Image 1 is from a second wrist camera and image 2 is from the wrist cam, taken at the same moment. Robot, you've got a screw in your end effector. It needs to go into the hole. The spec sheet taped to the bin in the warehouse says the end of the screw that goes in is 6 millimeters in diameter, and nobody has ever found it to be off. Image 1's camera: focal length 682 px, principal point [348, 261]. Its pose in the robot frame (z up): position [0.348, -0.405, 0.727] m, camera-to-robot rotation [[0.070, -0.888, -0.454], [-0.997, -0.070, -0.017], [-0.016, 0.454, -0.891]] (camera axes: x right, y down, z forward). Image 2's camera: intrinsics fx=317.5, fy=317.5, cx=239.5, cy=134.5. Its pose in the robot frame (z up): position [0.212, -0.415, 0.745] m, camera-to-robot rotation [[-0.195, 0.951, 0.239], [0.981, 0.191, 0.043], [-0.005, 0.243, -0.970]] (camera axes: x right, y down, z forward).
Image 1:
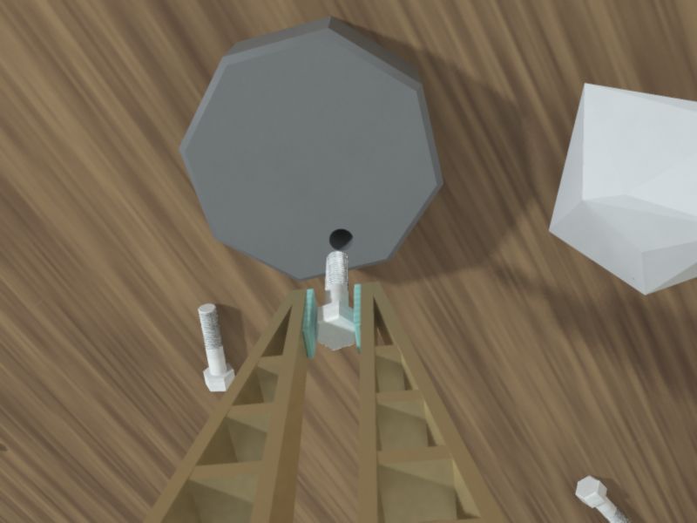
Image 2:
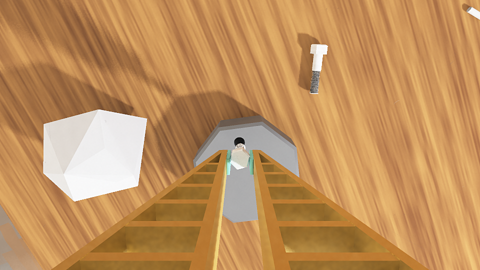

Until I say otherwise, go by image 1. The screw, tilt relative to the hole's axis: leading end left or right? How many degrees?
1° left
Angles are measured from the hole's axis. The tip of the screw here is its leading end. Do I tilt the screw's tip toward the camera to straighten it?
No.
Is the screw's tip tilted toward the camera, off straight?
Yes.
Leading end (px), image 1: [337, 259]
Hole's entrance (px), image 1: [341, 239]
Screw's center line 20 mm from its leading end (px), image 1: [336, 304]
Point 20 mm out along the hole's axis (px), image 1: [339, 272]
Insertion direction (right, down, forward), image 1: [0.02, -0.45, 0.89]
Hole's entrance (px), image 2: [239, 142]
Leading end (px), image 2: [240, 148]
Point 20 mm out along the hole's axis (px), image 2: [239, 151]
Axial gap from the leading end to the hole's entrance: 12.5 mm
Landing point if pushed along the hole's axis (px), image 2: [240, 142]
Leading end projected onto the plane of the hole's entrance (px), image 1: [338, 240]
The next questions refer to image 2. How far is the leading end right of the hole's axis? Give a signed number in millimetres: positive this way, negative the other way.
0.7
